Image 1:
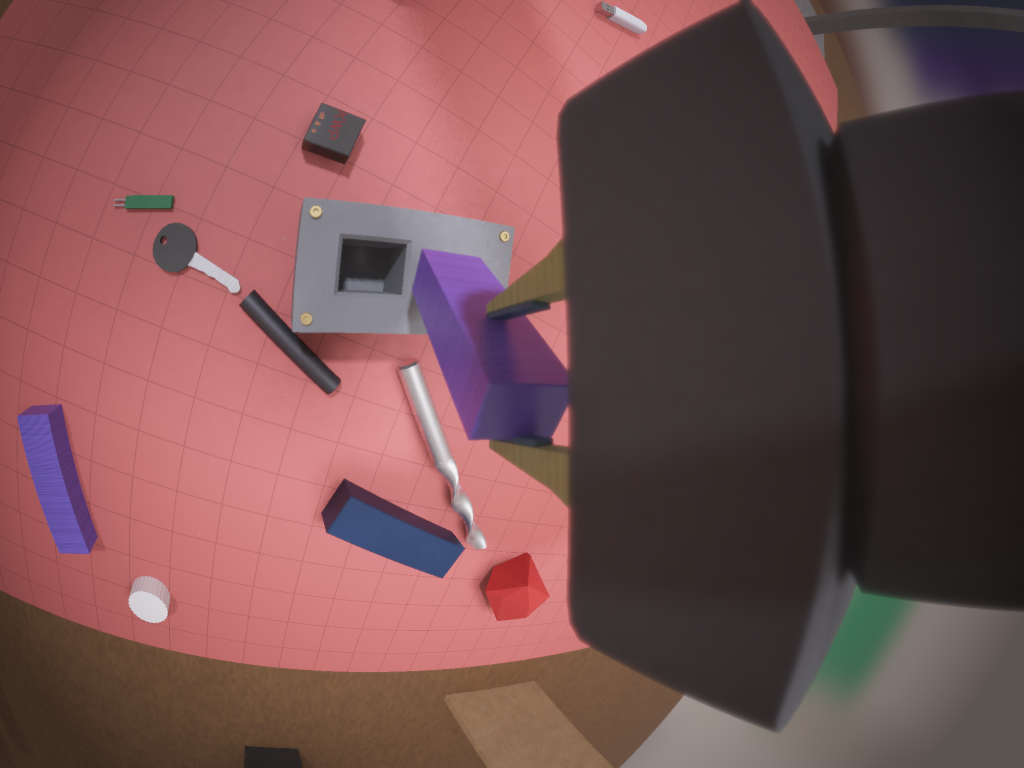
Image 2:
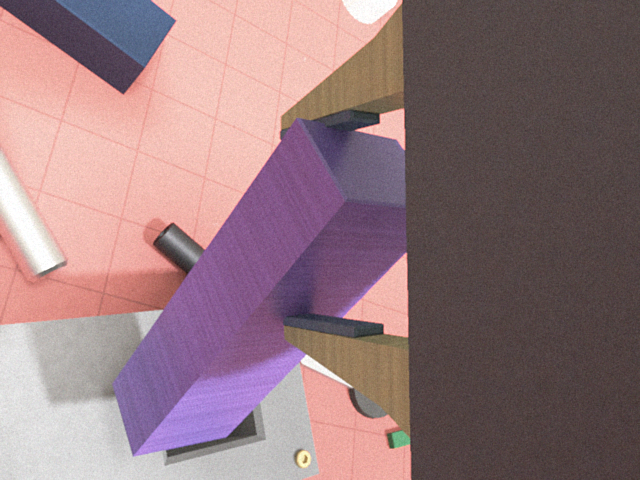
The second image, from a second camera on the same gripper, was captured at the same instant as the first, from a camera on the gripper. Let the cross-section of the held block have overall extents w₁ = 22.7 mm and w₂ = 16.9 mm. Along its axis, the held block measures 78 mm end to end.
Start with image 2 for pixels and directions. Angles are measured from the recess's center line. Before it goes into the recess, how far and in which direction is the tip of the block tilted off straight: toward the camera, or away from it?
4.8° toward the camera
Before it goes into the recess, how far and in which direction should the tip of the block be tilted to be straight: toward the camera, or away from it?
4.8° away from the camera
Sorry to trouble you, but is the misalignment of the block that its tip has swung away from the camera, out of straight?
No
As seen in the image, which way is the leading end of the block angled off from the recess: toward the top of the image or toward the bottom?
bottom
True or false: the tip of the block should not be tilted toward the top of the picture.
False
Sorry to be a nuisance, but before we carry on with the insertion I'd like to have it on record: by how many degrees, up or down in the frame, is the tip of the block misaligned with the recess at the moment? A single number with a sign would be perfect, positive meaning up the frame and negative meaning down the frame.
-23.7°
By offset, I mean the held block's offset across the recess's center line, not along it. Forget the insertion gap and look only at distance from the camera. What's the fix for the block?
Move it away from the camera.
